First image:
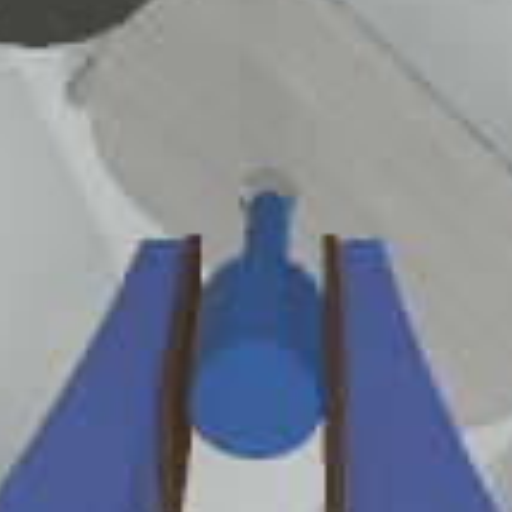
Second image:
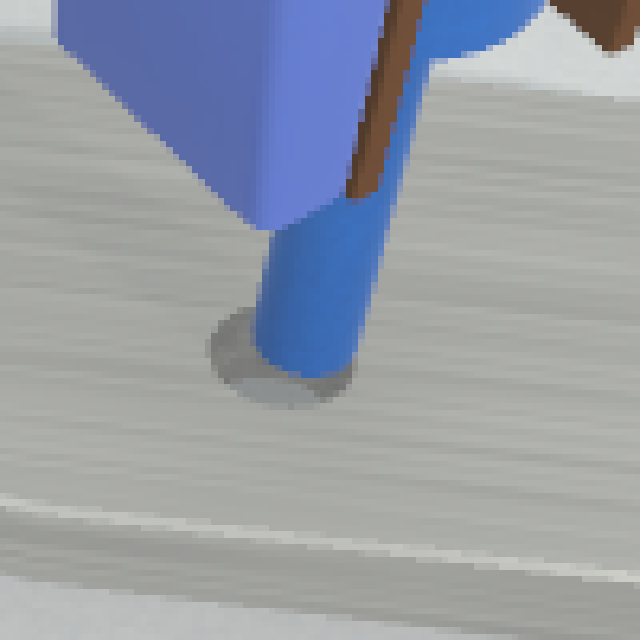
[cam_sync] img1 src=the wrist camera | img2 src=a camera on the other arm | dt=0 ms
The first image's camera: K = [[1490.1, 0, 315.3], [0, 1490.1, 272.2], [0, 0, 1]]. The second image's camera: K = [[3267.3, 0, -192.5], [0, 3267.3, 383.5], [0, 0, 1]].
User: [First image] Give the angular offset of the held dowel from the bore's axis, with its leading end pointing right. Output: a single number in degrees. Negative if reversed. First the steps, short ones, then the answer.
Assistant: Leading end at [268, 208]
30 mm back along its center line: [261, 316]
If it were straight, that would be at [278, 290]
The difference has a component of 20.9 px left
At about 8.93 px/mm, that's 20.9 / 8.93 = 2.3 mm
Its tail end leans asin(2.3 / 30) = 4° that way, so its leading end points right
Answer: 4

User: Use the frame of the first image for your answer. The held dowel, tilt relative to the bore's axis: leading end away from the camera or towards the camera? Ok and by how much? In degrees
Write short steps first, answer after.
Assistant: If it were straight, the held dowel would be seen about 18° from end-on
It's seen about 24° from end-on
Its tail end leans 24 - 18 = 6° away from the camera, so its leading end points towards the camera
Answer: Towards, 6°

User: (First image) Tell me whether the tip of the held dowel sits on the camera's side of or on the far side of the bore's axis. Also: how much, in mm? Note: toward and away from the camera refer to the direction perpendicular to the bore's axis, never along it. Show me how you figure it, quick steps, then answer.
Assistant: The first image: leading end at [268, 208], bore at [267, 195]
The second image: leading end at [303, 343], bore at [281, 355]
Let g be the gap along the axis, d the offset away from the first image's camera, and s the offset to the right in the first image
s ≈ -0.1 mm
In the first image it looks 1.7 mm out along the axis: 0.3 g + 0.95 d = 1.7
In the second image it looks 0.8 mm out along the axis: 0.72 g - 0.4 d + 0.56 s = 0.8
Solving: g = 1.9 mm, d = 1.2 mm
Answer: Far side, 1.2 mm
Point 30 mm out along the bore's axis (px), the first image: [277, 274]
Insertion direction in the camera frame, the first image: [-0.07, -0.35, 0.94]
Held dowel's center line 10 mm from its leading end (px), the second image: [333, 216]
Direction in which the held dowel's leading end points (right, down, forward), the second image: [-0.03, 0.61, 0.79]
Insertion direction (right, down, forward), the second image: [-0.02, 0.71, 0.71]
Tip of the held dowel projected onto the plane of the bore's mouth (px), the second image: [298, 369]
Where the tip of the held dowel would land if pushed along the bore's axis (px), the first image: [268, 204]
